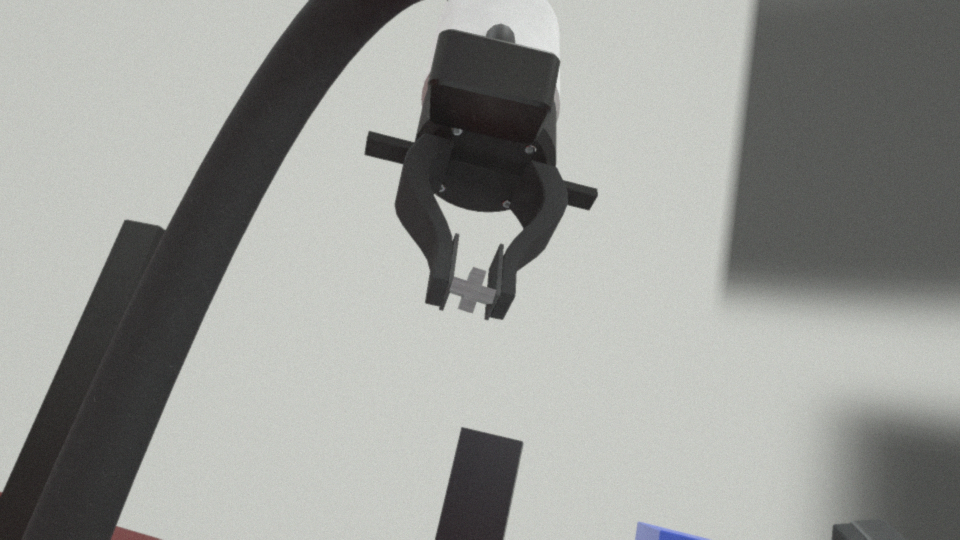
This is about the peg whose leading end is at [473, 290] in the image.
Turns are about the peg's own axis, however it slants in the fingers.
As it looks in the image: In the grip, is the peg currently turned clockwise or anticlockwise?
clockwise
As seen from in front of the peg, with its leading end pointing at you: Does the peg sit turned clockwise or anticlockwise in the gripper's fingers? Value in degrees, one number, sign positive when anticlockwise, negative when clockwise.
-6
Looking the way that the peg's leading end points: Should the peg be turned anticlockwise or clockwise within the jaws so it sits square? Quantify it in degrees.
clockwise, 6°
